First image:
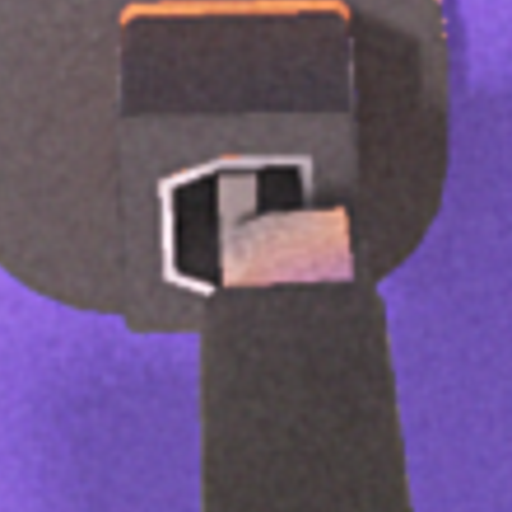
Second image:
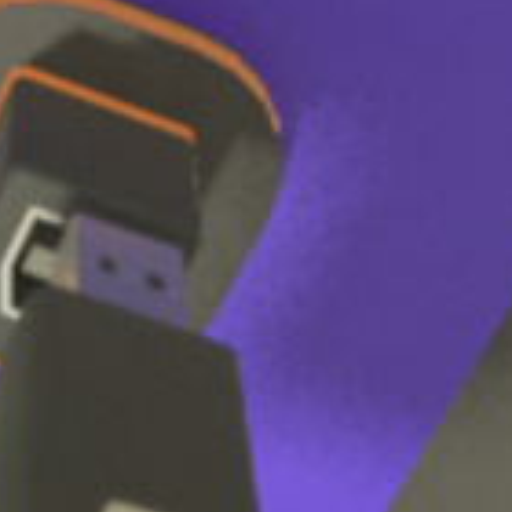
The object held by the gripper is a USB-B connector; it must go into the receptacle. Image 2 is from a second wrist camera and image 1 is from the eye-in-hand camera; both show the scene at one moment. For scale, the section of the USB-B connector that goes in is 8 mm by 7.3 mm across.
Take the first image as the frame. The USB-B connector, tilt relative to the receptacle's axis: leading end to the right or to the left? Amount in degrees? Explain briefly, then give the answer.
Leading end at (285, 268)
20 mm back along its center line: (301, 482)
If it were straight, that would be at (292, 482)
The difference has a component of 8.9 px to the right
At about 19.11 px/mm, that's 8.9 / 19.11 = 0.5 mm
Its tail end leans asin(0.5 / 20) = 1° that way, so its leading end points to the left
Final answer: Left, 1°

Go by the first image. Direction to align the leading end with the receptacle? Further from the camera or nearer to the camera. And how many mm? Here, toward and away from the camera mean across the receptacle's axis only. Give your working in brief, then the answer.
The first image: leading end at (285, 268), receptacle at (238, 229)
The second image: leading end at (108, 270), receptacle at (69, 279)
Let g be the gap along the axis, d the offset away from the first image's camera, and s the offset to the right in the first image
s ≈ 2.7 mm
In the first image it looks 2.3 mm out along the axis: 0.53 g + 0.85 d - 0.01 s = 2.3
In the second image it looks 2.7 mm across the axis (right is positive): 0.92 d + 0.4 s = 2.7
Solving: g = 1.6 mm, d = 1.8 mm
Final answer: Nearer, 1.8 mm

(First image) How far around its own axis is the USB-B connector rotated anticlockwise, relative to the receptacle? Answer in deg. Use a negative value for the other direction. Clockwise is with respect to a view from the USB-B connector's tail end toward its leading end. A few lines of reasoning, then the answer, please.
Across its leading end, its midline runs from (223, 272) to (346, 265)
Matched to the receptacle, that would run from (223, 270) to (346, 266)
So it's rolled about 1° anticlockwise
Final answer: 1
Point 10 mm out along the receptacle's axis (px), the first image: (239, 326)
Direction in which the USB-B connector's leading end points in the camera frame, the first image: [0.00, -0.40, 0.92]
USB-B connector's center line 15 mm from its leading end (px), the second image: (114, 398)
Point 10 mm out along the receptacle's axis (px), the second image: (69, 363)
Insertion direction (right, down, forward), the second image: [0.02, -0.40, 0.92]
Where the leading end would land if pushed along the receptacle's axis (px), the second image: (107, 258)
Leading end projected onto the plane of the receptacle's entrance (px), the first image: (284, 253)

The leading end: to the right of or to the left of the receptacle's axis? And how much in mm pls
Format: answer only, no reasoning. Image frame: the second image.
Right, 2.8 mm

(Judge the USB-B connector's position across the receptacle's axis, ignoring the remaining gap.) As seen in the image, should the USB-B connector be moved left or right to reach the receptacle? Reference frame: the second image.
Left
